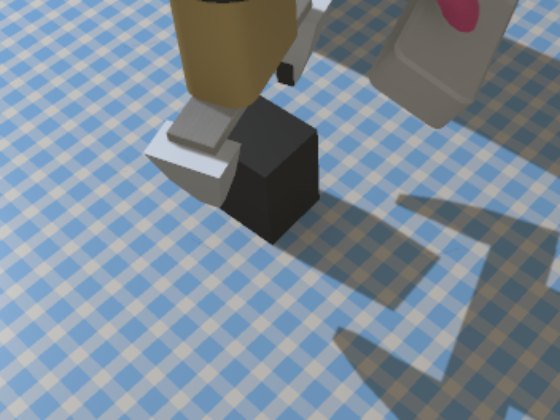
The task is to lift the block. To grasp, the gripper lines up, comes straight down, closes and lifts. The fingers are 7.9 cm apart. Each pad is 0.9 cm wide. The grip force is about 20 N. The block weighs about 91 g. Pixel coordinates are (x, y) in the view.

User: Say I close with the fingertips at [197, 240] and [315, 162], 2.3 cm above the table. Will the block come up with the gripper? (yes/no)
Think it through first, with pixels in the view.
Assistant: Way in: clear.
The fingers overlap it by 3.5 cm from their tips.
Width at the pads: 3.9 cm
Once gripped, the pads press on it head-on.
Weight: about 91 g
Center of mass: [263, 169], 1.1 cm horizontally from the middle of where it's gripped
The pads can hold that.
Answer: yes
